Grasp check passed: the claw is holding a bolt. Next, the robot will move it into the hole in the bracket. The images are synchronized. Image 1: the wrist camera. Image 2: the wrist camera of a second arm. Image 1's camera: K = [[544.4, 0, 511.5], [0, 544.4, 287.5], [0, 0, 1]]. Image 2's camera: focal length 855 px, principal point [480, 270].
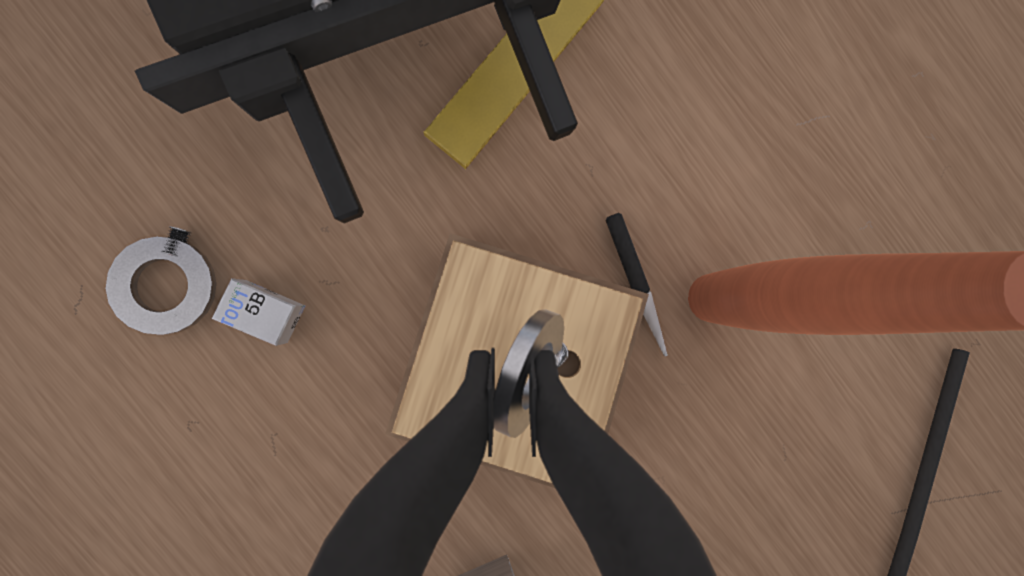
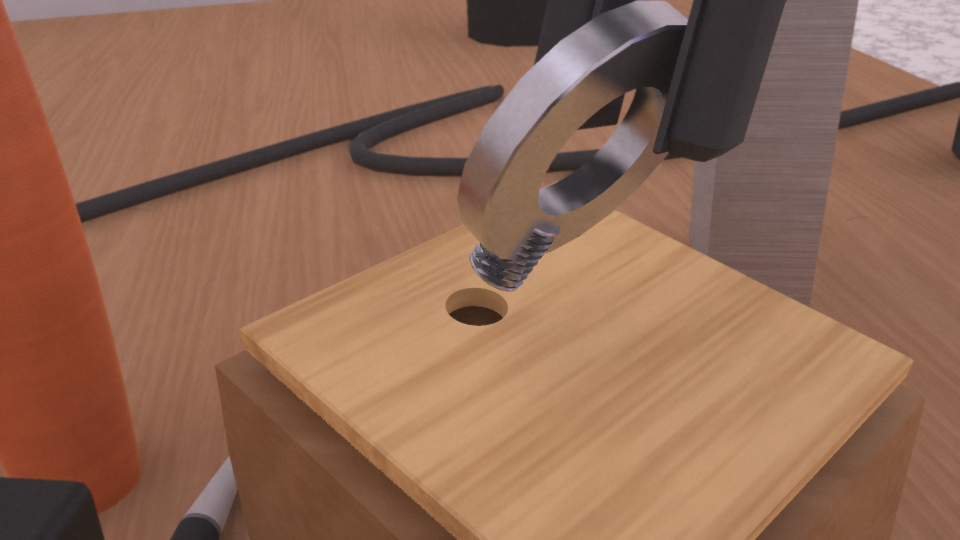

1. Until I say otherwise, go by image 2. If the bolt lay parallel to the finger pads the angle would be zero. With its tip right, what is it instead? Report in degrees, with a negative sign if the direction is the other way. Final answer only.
-24

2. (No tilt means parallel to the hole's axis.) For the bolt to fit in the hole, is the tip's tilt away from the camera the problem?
No

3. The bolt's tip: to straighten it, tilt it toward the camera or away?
Away, by 2°.
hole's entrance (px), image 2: [476, 306]
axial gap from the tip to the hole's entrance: 10 mm

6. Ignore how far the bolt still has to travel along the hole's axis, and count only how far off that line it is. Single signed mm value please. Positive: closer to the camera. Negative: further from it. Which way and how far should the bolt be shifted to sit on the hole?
-6

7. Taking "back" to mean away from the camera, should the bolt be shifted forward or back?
back

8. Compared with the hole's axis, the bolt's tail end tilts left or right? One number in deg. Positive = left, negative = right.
-27

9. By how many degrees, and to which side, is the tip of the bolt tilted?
27° to the left
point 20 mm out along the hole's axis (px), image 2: [484, 184]
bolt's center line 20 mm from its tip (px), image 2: [579, 153]
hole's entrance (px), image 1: [567, 364]
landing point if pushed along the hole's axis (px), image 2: [489, 333]
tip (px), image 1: [556, 351]
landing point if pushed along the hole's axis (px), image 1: [553, 350]
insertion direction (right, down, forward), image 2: [-0.05, 0.82, 0.57]

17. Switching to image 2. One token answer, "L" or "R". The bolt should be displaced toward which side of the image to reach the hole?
L
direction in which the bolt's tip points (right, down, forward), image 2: [-0.51, 0.71, 0.48]
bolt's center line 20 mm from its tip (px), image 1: [532, 370]
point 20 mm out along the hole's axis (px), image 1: [574, 368]
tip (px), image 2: [493, 271]

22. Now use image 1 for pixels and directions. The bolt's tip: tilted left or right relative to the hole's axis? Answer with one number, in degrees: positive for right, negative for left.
24

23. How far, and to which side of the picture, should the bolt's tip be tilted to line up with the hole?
24° to the left
